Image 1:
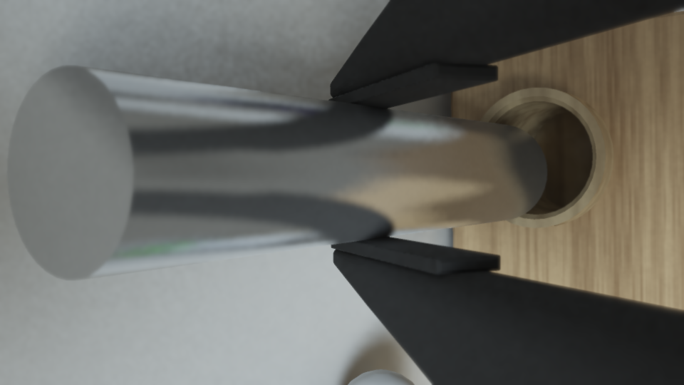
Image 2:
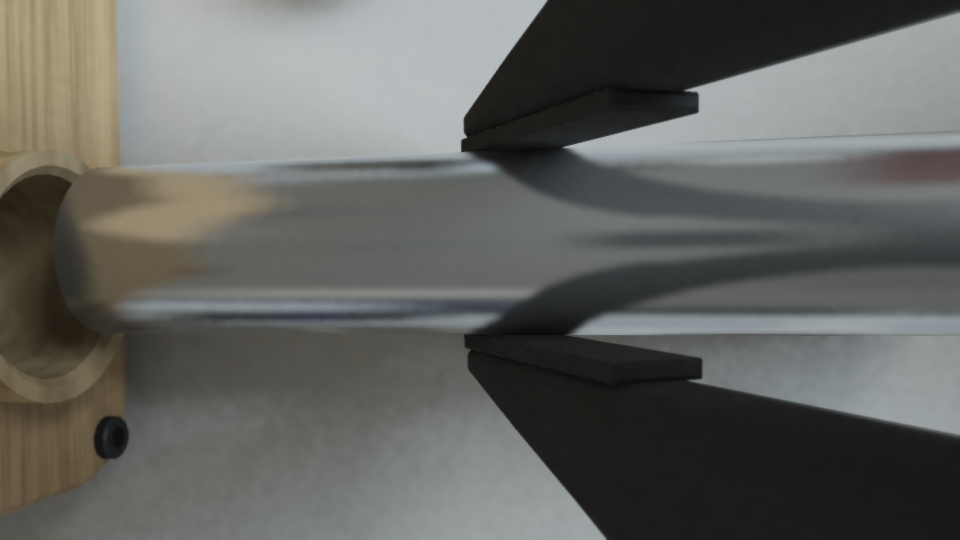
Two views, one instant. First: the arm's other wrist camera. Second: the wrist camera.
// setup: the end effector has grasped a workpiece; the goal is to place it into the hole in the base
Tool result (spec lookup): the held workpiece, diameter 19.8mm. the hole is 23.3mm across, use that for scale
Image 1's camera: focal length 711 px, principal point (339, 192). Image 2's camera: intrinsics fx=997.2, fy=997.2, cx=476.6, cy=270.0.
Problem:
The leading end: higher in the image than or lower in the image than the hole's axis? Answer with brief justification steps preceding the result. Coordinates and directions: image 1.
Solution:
Leading end at (500, 172), hole at (533, 157)
Gap along the axis ≈ 2.2 mm
Pushed straight in, it lands at (504, 172)
Its miss has a component of 15.3 px down in the image
Scale that way ≈ 4.84 px/mm
Offset = 15.3 / 4.84 = 3.2 mm
Final answer: lower

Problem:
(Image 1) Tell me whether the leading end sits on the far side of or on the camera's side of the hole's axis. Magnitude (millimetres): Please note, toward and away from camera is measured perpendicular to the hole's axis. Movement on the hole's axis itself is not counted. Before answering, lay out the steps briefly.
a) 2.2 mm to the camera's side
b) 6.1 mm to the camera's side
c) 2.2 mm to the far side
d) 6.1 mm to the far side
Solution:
Image 1: leading end at (500, 172), hole at (533, 157)
Image 2: leading end at (108, 250), hole at (58, 276)
Let g be the gap along the axis, d the offset away from image 1's camera, and s the offset downward in image 1
s ≈ 3.2 mm
In image 1 it looks 6.4 mm out along the axis: 0.35 g + 0.94 d - 0.03 s = 6.4
In image 2 it looks 5.5 mm out along the axis: 0.8 g + 0.6 d + 0.02 s = 5.5
Solving: g = 2.2 mm, d = 6.1 mm
Final answer: d
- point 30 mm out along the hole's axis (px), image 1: (469, 155)
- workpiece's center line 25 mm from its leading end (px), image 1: (444, 172)
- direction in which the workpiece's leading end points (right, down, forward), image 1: [0.58, -0.02, 0.81]
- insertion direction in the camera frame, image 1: [0.58, -0.02, 0.81]
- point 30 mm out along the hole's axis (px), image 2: (303, 273)
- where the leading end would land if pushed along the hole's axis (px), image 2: (92, 250)
